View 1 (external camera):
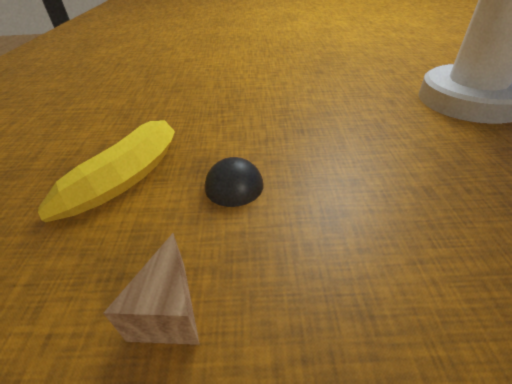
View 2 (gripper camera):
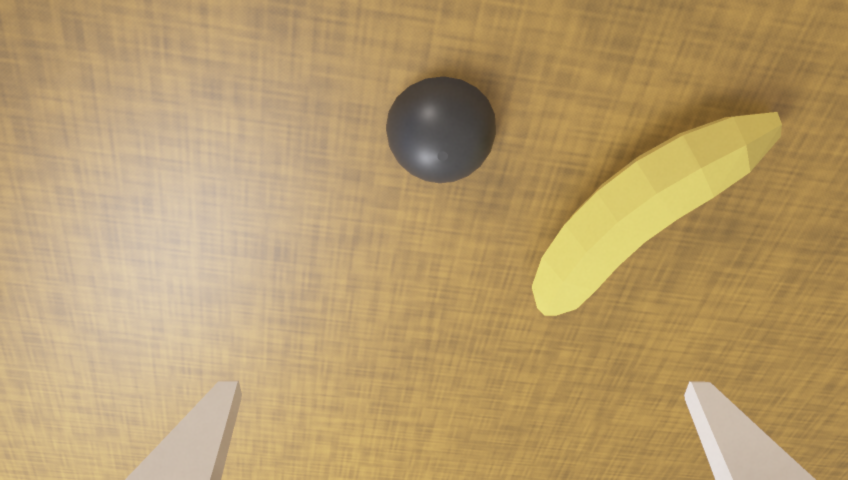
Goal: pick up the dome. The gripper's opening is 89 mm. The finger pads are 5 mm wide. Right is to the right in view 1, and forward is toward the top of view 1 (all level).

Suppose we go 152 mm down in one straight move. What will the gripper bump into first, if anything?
The table
